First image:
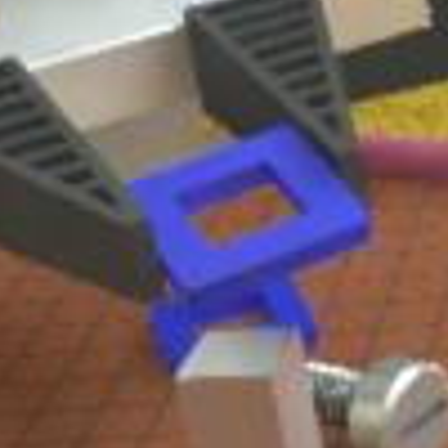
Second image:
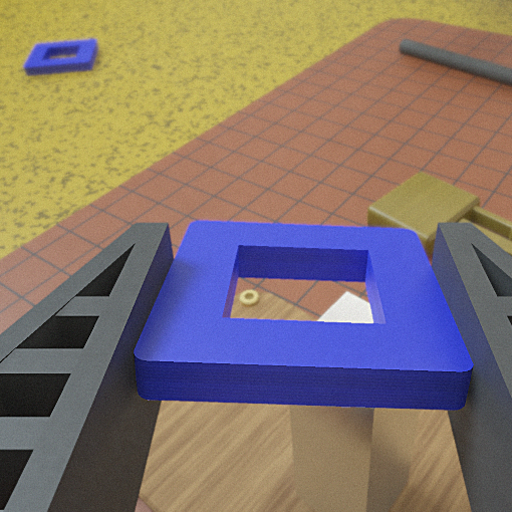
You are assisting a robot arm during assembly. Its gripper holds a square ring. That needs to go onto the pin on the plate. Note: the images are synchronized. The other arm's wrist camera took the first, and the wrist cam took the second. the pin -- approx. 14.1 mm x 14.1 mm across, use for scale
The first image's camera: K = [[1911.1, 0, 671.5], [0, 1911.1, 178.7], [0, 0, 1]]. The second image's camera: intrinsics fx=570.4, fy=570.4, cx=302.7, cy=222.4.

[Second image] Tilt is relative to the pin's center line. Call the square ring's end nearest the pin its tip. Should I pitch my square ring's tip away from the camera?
Yes.
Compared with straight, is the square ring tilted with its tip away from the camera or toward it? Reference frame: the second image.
It's tilted with its tip toward the camera.
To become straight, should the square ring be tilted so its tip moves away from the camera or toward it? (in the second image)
It should be tilted so its tip moves away from the camera.
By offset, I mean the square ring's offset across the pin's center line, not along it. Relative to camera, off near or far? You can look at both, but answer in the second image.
Near
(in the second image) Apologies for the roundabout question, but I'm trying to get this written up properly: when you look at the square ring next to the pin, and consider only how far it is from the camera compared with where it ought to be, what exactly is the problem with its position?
It's too close to the camera
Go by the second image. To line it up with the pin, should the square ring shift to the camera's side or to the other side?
the other side
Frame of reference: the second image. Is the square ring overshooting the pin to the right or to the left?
left
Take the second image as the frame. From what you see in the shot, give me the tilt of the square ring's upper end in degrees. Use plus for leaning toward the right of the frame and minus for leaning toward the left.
4°
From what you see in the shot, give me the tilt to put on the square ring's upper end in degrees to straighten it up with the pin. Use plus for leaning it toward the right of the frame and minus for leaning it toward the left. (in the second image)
-4°
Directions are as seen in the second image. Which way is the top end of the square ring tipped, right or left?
It's tipped right.
